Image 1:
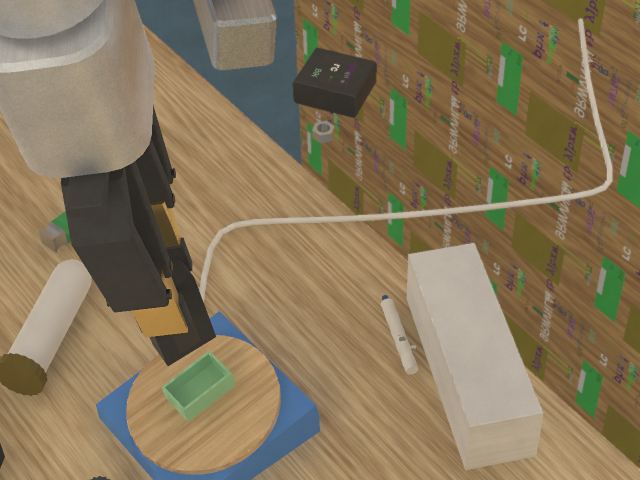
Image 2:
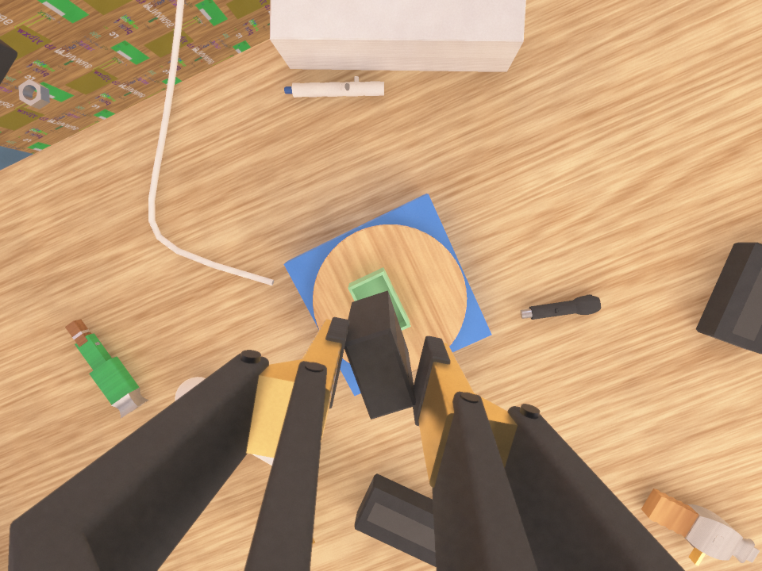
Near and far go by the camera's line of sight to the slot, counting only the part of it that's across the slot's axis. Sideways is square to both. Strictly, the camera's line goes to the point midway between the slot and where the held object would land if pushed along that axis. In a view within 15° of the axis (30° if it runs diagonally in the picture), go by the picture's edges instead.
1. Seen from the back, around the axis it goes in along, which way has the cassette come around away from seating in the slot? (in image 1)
Clockwise
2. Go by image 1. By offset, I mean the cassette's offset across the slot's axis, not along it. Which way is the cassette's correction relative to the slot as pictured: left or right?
Left
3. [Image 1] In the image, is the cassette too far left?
No
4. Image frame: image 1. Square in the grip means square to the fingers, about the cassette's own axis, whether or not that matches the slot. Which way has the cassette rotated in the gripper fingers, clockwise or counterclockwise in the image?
Counterclockwise
